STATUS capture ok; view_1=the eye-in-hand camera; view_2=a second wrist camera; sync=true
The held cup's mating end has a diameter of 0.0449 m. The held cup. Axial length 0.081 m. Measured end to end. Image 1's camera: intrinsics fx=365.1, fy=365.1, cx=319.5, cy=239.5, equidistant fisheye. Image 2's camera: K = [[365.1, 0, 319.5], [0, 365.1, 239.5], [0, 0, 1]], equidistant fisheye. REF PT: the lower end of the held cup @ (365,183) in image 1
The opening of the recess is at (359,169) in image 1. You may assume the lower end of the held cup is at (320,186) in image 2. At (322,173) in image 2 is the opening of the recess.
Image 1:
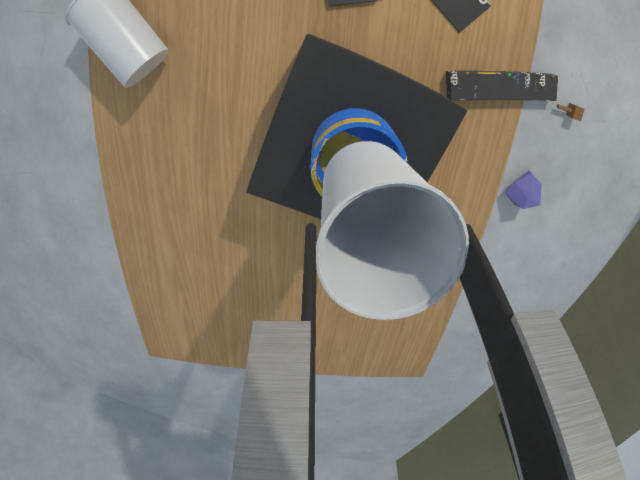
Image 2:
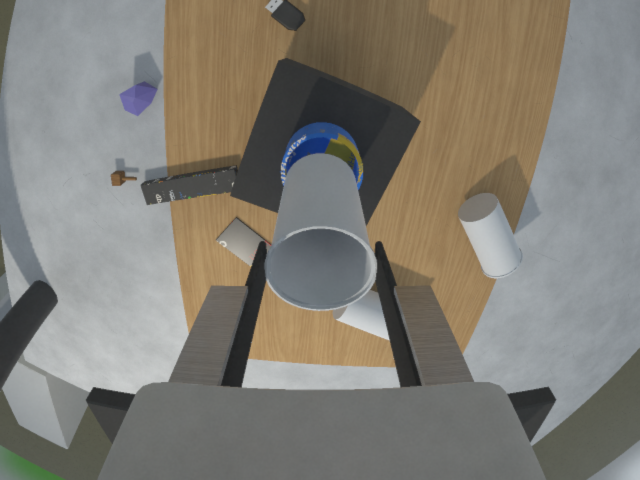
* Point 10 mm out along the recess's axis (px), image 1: (361,175)
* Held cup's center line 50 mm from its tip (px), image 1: (380,220)
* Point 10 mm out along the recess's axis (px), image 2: (322,178)
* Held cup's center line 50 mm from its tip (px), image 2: (320,232)
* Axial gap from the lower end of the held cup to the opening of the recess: 22 mm
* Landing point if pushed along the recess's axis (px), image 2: (320,174)
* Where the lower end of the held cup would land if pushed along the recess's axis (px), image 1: (361,167)
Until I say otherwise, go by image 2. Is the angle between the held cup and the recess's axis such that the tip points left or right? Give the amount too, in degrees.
0°
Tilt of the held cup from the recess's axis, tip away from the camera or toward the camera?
Toward
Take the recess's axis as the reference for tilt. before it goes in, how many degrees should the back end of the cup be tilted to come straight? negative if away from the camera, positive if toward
+7°
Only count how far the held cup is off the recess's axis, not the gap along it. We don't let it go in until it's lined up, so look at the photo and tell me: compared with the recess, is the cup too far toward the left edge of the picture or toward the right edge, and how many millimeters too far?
Toward the left edge, 1 mm
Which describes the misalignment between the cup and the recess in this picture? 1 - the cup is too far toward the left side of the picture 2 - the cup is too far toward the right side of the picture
1
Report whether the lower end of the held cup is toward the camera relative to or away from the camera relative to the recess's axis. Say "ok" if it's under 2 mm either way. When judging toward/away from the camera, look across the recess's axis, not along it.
ok
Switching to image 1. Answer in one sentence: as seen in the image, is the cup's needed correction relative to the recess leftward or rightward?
Its needed correction is leftward.
